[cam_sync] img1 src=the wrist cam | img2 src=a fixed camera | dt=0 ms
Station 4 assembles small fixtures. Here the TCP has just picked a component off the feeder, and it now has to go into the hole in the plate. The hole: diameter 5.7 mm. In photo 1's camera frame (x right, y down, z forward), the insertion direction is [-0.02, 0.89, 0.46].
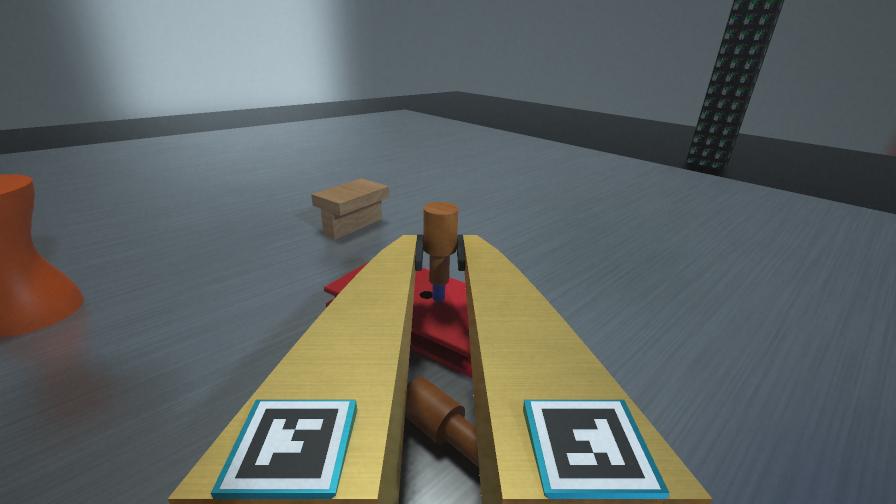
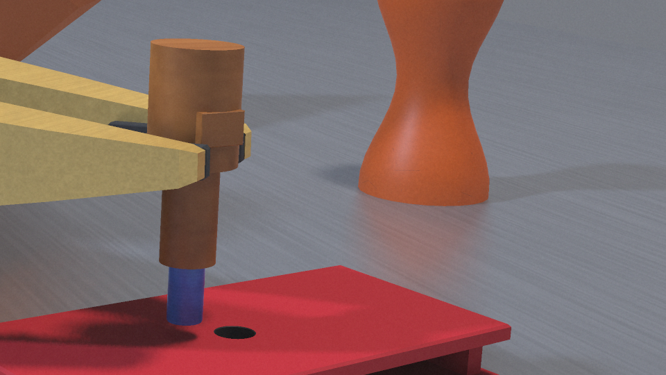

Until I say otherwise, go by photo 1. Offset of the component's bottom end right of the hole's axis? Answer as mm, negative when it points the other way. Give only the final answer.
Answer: 4.8

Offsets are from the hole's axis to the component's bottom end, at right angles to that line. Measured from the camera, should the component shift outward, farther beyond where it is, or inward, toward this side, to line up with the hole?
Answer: Outward

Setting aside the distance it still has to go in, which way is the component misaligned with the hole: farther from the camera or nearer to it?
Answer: Nearer

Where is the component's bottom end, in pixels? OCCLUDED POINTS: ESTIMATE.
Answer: [438, 298]

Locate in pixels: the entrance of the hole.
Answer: [426, 294]

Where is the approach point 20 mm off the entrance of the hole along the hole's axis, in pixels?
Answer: [427, 251]

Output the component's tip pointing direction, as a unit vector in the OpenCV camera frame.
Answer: [-0.02, 0.89, 0.46]

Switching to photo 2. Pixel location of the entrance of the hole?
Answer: [234, 332]

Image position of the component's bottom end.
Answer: [184, 320]

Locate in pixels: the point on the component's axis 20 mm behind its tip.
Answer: [191, 177]

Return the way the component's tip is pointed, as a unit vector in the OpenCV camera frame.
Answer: [-0.07, 0.98, 0.21]

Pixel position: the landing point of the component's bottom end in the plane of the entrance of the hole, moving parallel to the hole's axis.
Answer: [183, 336]

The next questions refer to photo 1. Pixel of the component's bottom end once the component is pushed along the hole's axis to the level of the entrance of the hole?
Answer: [438, 303]
